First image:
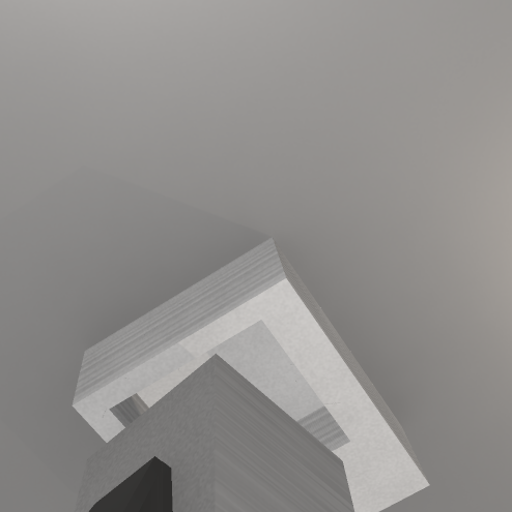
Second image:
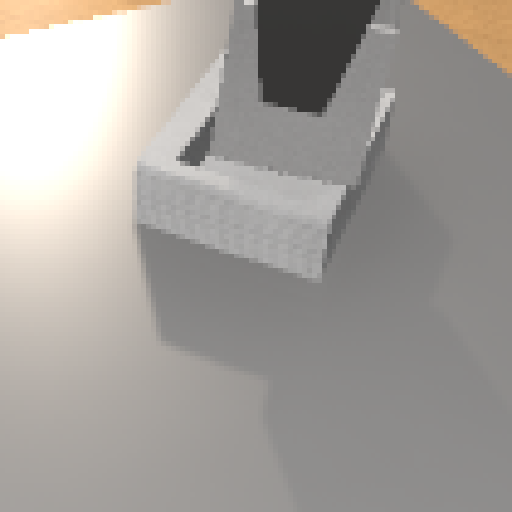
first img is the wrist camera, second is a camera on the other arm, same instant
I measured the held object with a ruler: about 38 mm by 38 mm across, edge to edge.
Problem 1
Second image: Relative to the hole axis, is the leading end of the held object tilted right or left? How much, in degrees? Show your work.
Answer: Leading end at (291, 130)
10 mm back along its center line: (298, 100)
If it were straight, that would be at (296, 99)
The difference has a component of 2.3 px right
At about 3.85 px/mm, that's 2.3 / 3.85 = 0.6 mm
Its back end leans asin(0.6 / 10) = 3° that way, so its leading end points left
Answer: 3° left
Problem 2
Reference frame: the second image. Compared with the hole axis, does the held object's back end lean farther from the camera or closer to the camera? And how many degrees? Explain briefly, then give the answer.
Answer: If it were straight, the held object would be seen about 55° from end-on
It's seen about 53° from end-on
Its back end leans 55 - 53 = 2° closer to the camera, so its leading end points farther from the camera
Answer: 2° closer
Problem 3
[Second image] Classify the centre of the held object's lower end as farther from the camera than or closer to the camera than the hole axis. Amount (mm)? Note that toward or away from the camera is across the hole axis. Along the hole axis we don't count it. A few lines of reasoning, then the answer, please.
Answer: The second image: leading end at (291, 130), hole at (269, 142)
The first image: leading end at (215, 456), hole at (232, 425)
Let g be the gap along the axis, d the offset away from the second image's camera, and s the offset to the right in the second image
s ≈ 5.4 mm
In the second image it looks 3.8 mm out along the axis: 0.81 g + 0.59 d - 0.01 s = 3.8
In the first image it looks -4.5 mm across the axis (right is positive): 0.67 d - 0.75 s = -4.5
Solving: g = 5.2 mm, d = -0.7 mm
Answer: 0.7 mm closer
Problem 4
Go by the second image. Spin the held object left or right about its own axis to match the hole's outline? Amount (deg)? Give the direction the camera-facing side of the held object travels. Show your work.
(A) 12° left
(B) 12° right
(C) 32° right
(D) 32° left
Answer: Across its leading end, its midline runs from (225, 116) to (358, 145)
Matched to the hole, that would run from (228, 108) to (355, 153)
So it's rolled about 12° right
Answer: A
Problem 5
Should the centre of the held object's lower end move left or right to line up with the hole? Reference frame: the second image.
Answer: left
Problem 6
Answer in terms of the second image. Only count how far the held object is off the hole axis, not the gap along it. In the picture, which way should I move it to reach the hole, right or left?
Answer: left
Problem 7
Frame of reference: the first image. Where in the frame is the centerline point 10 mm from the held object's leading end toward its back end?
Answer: (214, 494)
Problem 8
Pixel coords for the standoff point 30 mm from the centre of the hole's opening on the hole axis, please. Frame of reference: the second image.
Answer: (281, 47)
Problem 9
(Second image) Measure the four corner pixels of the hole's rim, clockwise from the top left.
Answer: (229, 88), (356, 125), (314, 203), (175, 160)
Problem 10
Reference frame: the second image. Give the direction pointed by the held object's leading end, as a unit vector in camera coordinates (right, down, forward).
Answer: [-0.15, 0.78, 0.61]
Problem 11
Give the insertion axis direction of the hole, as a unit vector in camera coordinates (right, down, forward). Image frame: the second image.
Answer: [-0.09, 0.80, 0.59]
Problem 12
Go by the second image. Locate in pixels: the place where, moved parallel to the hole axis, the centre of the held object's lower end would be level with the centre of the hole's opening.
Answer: (289, 146)
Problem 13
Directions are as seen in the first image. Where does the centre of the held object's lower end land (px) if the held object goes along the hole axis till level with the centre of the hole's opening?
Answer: (213, 439)
